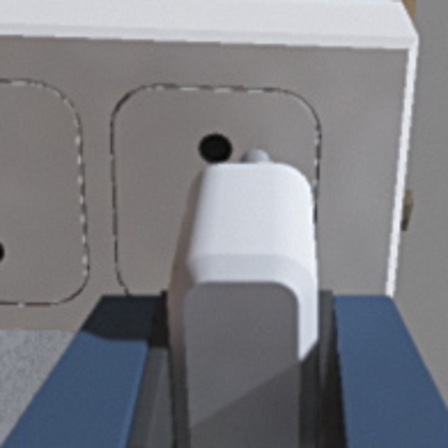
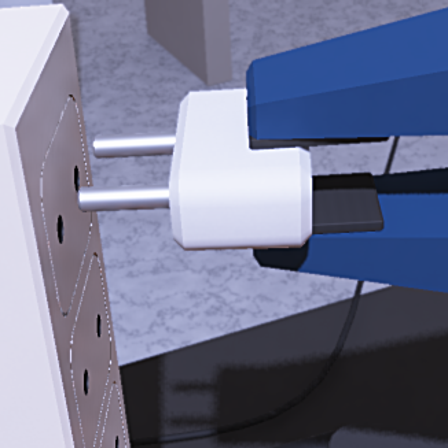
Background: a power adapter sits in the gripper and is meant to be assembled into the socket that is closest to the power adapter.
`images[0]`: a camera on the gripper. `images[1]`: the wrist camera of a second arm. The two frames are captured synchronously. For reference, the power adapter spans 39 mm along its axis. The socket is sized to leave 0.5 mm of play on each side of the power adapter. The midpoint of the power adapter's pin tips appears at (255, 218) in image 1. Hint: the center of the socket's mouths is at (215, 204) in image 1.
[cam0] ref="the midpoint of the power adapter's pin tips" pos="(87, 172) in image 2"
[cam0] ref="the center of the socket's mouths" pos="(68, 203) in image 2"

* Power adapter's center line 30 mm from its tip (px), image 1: (247, 355)
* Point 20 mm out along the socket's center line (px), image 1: (202, 282)
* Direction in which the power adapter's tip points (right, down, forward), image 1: [0.00, -0.36, 0.93]
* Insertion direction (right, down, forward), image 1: [0.00, -0.35, 0.94]
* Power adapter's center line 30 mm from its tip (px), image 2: (253, 164)
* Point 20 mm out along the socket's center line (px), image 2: (175, 199)
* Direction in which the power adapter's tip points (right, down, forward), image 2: [-0.99, 0.02, 0.17]
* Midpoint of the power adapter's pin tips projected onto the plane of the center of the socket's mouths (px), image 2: (63, 173)
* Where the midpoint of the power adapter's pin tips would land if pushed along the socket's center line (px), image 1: (256, 203)
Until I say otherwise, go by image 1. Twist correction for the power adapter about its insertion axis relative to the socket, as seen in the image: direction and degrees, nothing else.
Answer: clockwise 2°
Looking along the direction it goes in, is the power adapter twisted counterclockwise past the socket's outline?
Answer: Yes.
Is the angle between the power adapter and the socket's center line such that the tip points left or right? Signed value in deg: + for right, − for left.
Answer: 0
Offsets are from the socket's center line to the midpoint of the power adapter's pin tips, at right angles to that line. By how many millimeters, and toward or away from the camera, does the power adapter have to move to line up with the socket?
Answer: 0.9 mm away from the camera.
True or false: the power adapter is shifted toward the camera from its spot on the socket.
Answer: True
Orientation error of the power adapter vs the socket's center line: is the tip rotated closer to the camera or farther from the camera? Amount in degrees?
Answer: 0 deg
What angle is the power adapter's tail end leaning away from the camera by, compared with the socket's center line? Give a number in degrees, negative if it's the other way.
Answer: 0
